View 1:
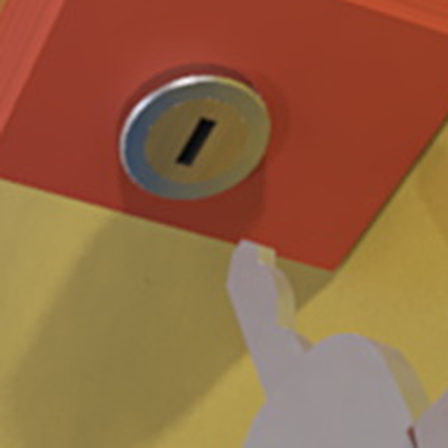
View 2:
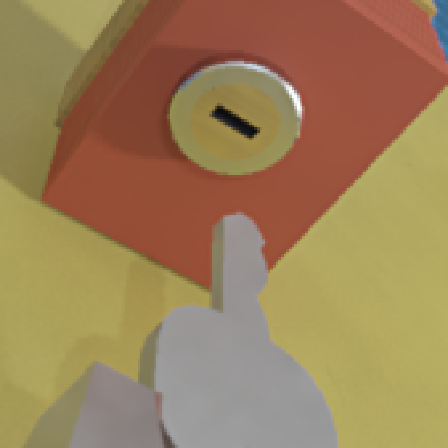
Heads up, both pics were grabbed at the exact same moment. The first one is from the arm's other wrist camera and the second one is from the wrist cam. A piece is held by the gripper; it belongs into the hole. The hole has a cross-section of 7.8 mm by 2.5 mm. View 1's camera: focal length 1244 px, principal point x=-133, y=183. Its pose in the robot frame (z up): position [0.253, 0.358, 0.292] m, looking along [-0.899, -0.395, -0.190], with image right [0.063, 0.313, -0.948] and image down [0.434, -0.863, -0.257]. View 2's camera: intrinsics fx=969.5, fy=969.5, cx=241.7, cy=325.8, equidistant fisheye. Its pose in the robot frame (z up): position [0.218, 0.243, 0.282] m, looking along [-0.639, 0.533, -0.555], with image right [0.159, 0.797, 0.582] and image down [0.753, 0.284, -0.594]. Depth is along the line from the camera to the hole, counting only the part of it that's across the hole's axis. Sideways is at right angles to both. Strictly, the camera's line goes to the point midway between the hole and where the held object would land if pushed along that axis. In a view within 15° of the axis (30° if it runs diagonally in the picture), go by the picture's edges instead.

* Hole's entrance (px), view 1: x=195, y=142
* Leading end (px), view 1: x=245, y=249
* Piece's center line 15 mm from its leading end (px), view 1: x=280, y=337
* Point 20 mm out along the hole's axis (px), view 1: x=231, y=235
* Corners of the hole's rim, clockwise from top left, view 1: x=201, y=116, x=217, y=121, x=190, y=167, x=174, y=162
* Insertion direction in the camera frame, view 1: [0.00, -0.59, 0.81]
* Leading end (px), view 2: x=241, y=222
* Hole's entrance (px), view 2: x=235, y=122
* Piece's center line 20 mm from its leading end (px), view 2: x=242, y=327
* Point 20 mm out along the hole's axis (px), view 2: x=234, y=199
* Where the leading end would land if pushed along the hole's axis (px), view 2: x=241, y=127
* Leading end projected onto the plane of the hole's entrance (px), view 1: x=201, y=135
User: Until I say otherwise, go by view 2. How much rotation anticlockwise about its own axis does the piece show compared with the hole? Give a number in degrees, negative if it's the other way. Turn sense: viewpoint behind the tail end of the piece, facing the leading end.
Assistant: -3.3
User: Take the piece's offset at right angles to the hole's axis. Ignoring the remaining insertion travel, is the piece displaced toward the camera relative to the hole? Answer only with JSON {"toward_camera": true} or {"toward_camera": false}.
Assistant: {"toward_camera": false}
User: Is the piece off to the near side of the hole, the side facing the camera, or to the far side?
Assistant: far
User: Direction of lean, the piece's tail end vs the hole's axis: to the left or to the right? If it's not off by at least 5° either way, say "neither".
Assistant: neither
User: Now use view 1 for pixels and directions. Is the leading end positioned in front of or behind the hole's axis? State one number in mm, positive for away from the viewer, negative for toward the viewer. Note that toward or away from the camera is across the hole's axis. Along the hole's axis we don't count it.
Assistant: -0.8
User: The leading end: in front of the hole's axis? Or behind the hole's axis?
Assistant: In front
